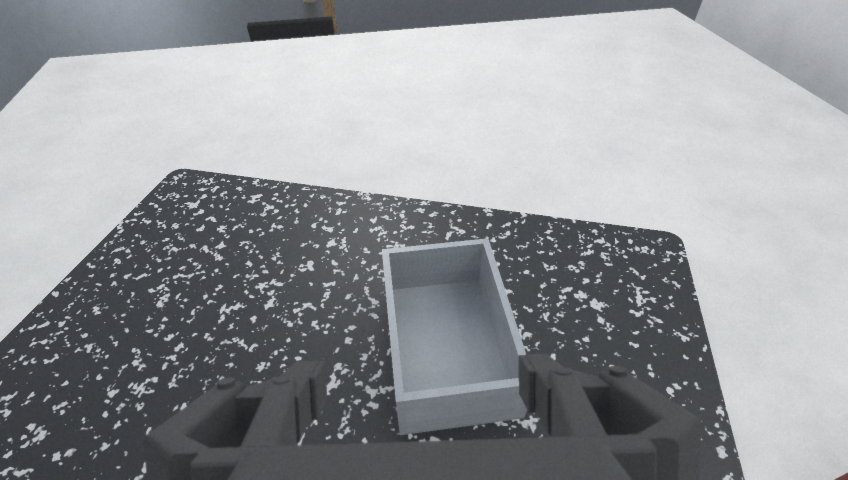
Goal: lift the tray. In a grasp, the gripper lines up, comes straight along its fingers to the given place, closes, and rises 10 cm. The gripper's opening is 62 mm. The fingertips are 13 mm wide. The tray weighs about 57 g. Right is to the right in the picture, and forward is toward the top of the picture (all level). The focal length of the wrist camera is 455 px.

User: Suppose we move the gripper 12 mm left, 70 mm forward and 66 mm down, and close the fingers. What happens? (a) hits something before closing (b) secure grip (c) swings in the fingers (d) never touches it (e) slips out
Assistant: b

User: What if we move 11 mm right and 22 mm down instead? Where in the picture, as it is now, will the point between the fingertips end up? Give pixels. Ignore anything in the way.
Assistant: [454, 407]

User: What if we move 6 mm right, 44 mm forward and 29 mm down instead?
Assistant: [438, 315]
